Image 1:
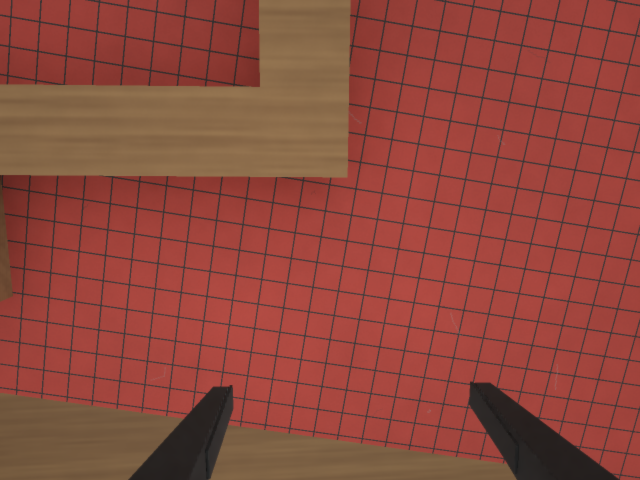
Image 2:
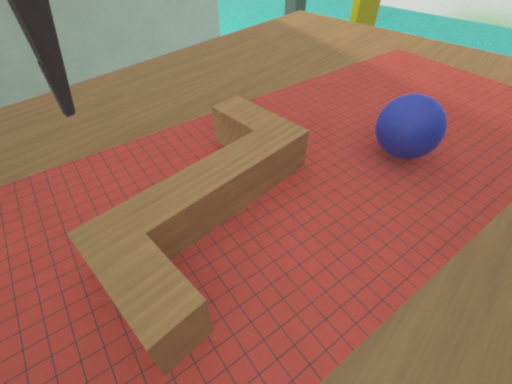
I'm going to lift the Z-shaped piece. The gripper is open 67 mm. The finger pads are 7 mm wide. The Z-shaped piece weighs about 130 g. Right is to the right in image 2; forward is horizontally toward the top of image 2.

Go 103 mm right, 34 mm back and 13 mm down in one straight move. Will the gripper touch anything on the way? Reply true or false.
false
